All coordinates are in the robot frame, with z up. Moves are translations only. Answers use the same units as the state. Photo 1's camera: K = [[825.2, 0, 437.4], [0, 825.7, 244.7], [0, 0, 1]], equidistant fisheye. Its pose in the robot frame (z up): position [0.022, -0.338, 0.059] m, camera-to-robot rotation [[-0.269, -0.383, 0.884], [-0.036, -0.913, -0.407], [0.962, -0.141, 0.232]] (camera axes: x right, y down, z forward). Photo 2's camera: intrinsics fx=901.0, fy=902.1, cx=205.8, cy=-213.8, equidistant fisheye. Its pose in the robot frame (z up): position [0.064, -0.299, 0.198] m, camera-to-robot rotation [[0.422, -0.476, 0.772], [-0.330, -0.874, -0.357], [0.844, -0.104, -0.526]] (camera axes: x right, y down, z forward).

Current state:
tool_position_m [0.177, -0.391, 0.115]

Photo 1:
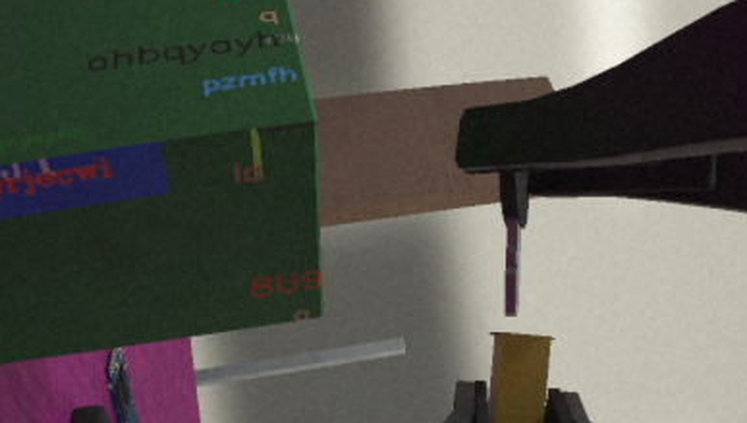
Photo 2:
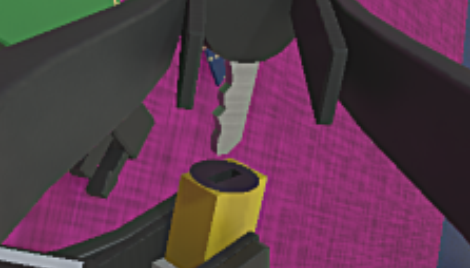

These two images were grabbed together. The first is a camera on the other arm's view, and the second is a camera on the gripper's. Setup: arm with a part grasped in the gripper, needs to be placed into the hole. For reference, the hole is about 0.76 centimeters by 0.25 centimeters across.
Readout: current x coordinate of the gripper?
0.177
